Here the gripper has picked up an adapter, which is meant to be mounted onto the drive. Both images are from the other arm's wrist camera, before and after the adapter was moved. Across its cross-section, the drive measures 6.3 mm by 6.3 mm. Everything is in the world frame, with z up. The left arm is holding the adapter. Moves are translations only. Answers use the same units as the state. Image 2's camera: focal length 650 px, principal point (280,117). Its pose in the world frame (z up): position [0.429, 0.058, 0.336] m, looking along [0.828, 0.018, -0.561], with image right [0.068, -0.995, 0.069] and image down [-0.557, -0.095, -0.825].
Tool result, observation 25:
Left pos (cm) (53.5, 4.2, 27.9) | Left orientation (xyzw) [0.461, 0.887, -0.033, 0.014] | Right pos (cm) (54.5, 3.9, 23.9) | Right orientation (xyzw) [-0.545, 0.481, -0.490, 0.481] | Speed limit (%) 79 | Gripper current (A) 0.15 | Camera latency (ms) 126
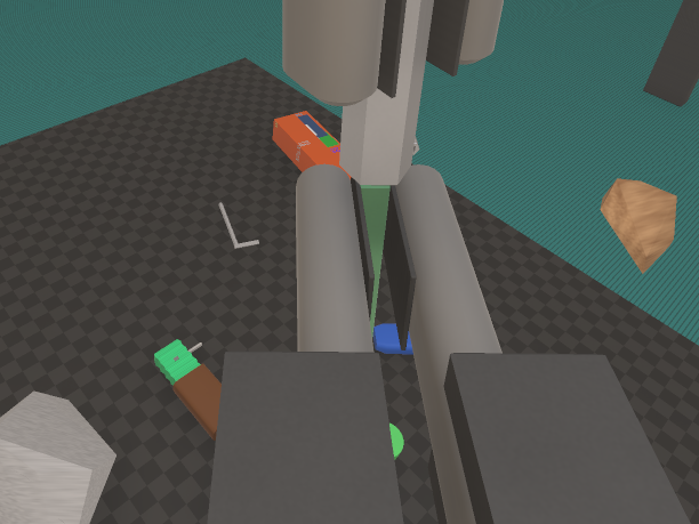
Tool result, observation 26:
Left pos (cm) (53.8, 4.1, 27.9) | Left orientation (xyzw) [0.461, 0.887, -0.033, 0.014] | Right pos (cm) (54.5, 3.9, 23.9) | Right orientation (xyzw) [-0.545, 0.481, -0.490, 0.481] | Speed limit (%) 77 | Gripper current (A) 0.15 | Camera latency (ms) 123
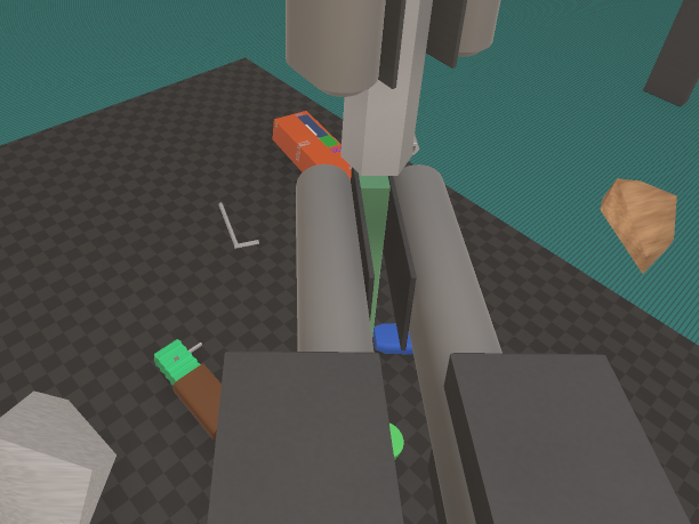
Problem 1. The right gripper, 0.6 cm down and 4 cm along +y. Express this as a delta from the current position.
(0.0, 4.0, -0.6)

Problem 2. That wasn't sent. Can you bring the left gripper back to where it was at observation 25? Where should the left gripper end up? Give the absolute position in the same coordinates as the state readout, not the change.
(53.5, 4.2, 27.9)
